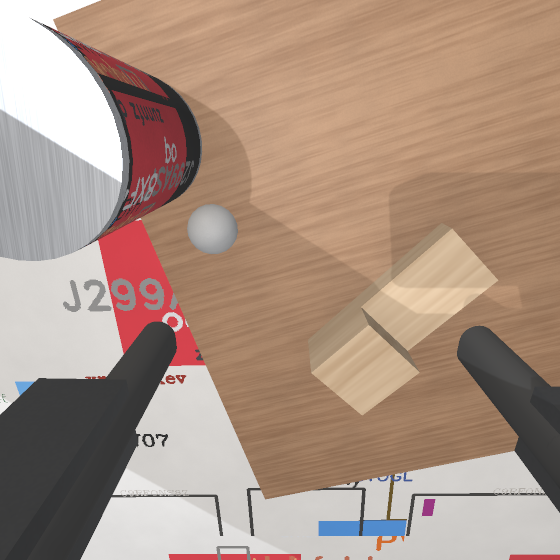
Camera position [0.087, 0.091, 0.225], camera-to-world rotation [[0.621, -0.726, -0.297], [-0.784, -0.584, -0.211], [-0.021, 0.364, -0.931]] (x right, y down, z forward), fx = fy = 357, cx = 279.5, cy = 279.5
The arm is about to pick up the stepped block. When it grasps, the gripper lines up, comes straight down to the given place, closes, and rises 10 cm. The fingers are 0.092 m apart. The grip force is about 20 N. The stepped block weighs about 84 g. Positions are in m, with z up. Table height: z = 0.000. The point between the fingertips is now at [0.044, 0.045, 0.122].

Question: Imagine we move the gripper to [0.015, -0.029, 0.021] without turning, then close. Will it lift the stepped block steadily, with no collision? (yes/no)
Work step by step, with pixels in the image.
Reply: Open fingertips: [291, 351] and [430, 353]
Their height above the table: 0.021 m
Way in: clear.
The fingers overlap it by 0.019 m from their tips.
Width at the pads: 0.065 m
Once gripped, the pads press on it head-on.
Weight: about 84 g
Center of mass: [383, 330], 0.020 m horizontally from the middle of where it's gripped
The pads can hold that.
Answer: yes
